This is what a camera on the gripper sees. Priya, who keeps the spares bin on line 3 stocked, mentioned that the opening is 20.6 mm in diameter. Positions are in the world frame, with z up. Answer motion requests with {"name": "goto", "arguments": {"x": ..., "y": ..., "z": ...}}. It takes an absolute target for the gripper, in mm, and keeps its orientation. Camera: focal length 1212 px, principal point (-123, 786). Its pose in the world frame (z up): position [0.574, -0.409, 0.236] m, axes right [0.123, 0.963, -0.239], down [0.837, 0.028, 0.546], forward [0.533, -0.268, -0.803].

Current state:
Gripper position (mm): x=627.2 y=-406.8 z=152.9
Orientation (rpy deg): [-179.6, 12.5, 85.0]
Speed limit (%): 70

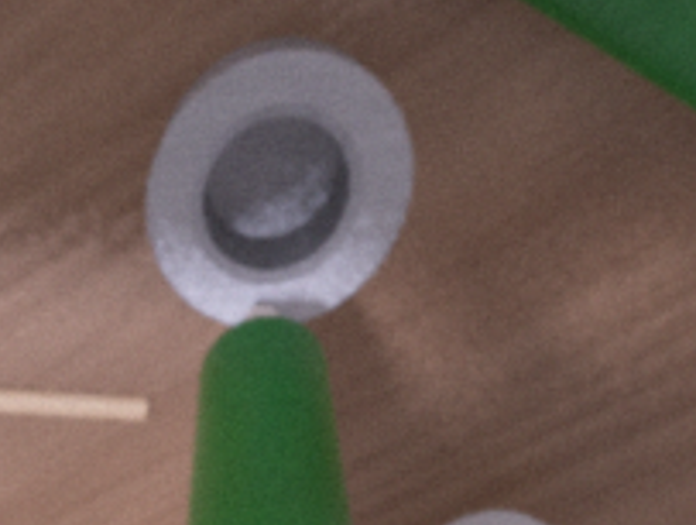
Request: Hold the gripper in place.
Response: {"name": "goto", "arguments": {"x": 627.2, "y": -406.8, "z": 152.9}}
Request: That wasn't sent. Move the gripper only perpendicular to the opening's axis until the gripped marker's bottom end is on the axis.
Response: {"name": "goto", "arguments": {"x": 612.8, "y": -405.3, "z": 152.9}}
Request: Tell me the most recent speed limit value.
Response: 70%
